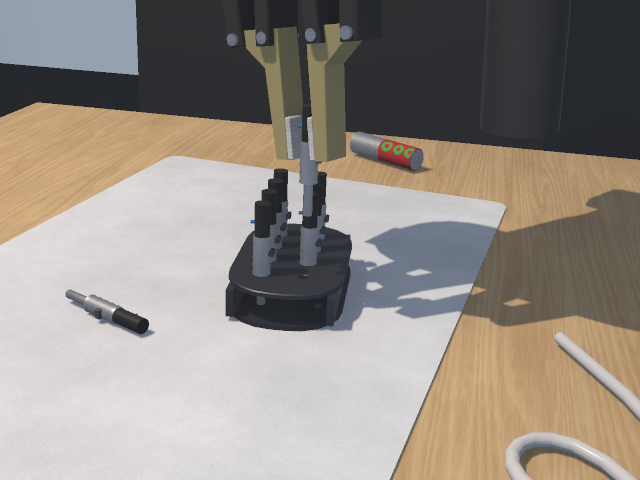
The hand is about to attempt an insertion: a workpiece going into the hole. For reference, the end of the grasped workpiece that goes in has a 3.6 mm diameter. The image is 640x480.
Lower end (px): [307, 215]
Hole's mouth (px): [303, 276]
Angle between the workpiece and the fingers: 9°
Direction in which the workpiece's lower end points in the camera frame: [-0.03, 0.94, 0.35]
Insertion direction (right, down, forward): [-0.04, 0.93, 0.37]
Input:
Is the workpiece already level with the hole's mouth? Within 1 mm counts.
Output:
No
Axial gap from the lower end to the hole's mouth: 25.5 mm
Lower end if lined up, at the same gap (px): [305, 216]
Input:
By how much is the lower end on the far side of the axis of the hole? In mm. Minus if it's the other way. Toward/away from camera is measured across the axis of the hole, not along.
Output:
1.6
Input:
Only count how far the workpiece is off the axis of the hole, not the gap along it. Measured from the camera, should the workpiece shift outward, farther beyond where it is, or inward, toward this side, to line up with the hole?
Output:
Inward
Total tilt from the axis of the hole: 1°
